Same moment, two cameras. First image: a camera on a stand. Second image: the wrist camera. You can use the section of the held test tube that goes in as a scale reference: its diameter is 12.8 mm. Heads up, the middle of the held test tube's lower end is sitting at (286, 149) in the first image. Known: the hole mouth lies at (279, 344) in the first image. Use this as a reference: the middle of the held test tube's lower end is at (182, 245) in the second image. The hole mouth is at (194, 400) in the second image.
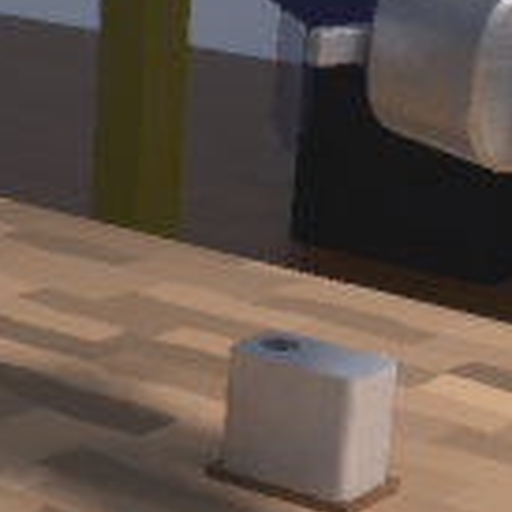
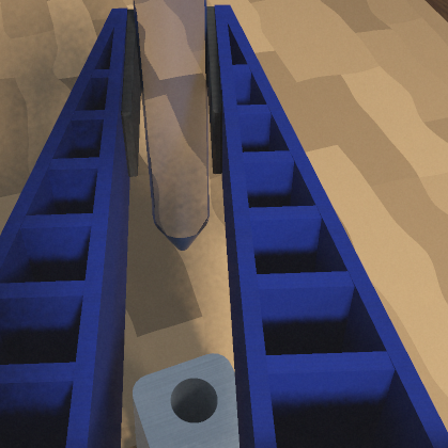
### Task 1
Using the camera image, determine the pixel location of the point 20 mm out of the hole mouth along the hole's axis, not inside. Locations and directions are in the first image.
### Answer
(283, 288)

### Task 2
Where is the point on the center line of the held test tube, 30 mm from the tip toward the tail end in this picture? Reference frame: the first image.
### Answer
(295, 60)

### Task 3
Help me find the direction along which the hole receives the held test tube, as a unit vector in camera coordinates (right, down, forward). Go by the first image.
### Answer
[-0.03, 0.93, 0.37]

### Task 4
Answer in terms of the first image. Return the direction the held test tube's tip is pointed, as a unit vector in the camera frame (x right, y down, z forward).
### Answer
[-0.04, 0.90, 0.44]

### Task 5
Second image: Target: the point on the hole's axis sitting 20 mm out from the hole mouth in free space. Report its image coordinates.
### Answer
(194, 361)

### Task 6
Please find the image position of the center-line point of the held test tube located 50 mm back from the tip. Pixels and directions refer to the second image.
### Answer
(174, 89)

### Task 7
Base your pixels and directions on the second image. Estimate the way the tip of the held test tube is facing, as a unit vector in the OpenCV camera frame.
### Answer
[0.02, 0.76, 0.65]

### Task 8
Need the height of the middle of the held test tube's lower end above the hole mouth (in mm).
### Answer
68.1 mm

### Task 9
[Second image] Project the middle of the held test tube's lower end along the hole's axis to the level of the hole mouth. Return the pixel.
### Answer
(183, 398)

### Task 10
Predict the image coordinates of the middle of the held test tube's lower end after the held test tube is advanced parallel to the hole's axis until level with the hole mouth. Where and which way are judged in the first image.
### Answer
(271, 345)

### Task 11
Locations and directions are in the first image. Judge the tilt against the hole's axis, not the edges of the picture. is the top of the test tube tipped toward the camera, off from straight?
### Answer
yes

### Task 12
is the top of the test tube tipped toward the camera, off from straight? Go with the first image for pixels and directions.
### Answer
yes

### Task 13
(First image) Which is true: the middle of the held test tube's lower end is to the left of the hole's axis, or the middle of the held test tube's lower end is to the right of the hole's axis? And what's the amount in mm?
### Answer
left, 2.7 mm

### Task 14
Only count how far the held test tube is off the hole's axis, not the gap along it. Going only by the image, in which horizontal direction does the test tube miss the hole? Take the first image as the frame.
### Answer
Leftward

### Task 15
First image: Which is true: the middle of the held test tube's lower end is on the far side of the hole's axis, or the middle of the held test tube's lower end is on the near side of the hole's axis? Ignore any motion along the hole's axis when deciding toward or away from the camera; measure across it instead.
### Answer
near side

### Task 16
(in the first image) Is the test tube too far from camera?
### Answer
No

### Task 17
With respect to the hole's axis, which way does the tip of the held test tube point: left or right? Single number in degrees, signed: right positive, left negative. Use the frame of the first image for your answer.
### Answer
-1

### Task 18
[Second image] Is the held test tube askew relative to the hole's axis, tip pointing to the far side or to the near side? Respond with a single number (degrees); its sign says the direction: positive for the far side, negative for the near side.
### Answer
+4

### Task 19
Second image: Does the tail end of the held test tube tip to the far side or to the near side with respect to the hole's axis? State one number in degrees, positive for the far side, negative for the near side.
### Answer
-4

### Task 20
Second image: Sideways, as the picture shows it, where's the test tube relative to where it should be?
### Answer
Too far left

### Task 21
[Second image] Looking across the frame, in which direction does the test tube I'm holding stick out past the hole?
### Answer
To the left.

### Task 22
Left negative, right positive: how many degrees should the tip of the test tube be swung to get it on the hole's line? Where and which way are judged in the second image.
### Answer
-2°

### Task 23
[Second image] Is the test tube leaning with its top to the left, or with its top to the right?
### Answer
Top to the left
